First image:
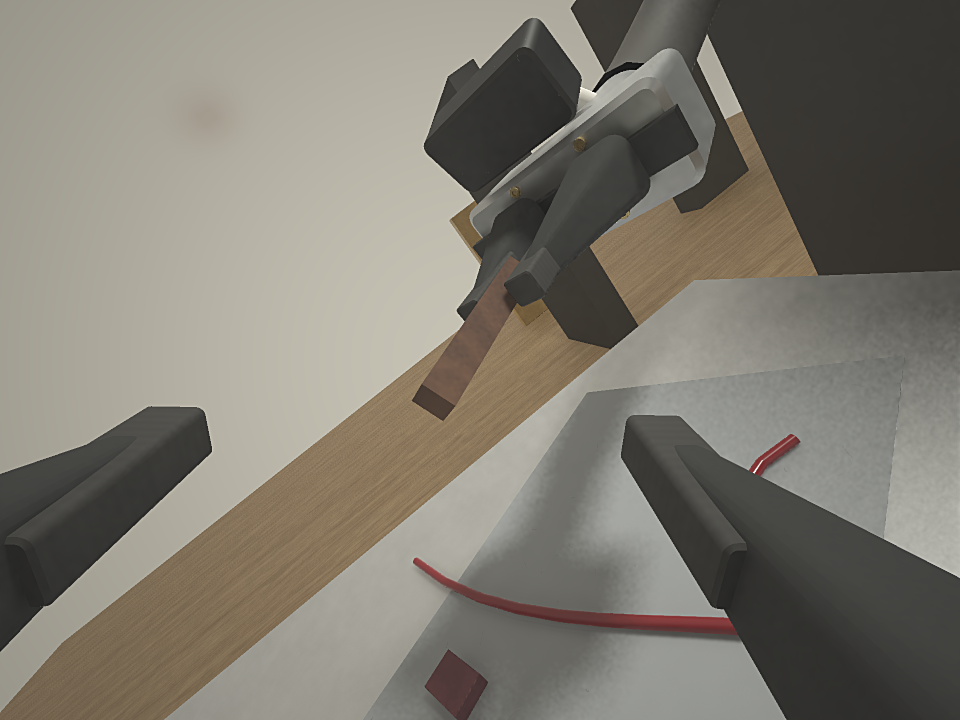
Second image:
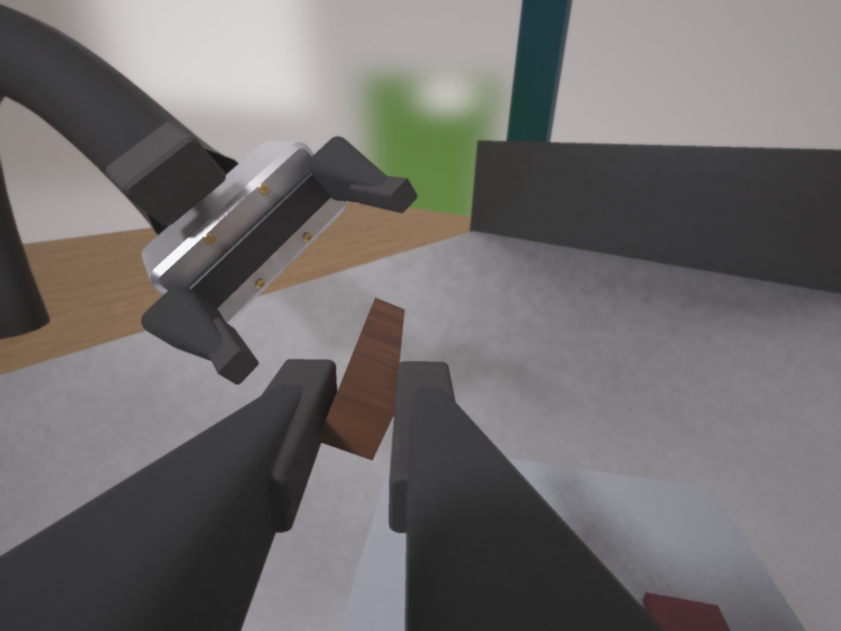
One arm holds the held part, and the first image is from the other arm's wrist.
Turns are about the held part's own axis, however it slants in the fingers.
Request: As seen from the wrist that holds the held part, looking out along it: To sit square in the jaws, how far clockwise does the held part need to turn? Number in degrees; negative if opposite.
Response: -22

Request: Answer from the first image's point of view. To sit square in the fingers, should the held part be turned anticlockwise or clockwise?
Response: clockwise

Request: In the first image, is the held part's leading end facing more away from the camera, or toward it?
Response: toward
